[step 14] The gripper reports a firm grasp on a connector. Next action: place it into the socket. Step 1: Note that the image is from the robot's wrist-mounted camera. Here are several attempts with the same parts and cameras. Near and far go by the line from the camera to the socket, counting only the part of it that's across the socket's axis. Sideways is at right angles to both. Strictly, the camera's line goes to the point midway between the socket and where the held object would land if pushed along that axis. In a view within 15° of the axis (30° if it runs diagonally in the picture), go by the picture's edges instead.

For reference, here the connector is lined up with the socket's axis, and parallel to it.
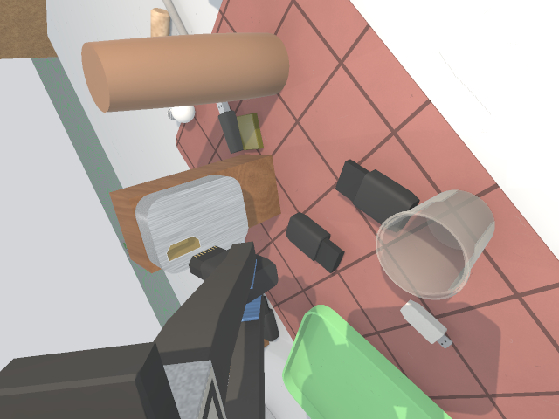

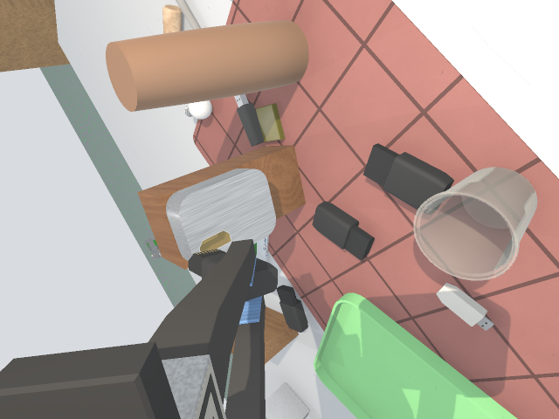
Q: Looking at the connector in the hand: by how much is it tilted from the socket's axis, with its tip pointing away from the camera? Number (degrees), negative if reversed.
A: -2
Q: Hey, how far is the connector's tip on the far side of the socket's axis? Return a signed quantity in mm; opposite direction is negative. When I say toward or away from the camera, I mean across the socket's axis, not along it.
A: -11.2
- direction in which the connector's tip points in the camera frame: [-0.68, -0.14, 0.72]
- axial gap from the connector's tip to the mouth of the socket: 14.7 mm

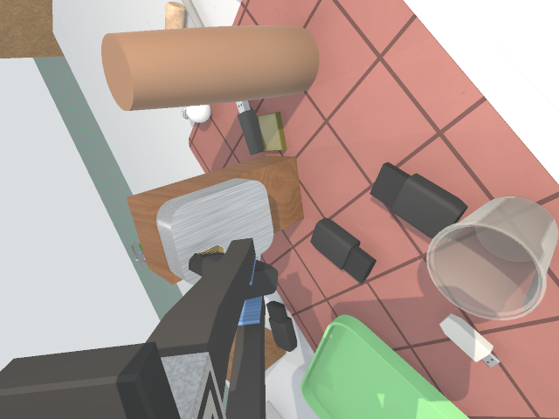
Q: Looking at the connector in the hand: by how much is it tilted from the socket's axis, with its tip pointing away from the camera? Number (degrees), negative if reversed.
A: 1
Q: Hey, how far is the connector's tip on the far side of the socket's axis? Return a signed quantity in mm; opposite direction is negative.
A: -1.7
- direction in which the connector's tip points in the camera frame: [-0.68, -0.12, 0.73]
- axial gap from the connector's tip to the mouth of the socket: 2.0 mm
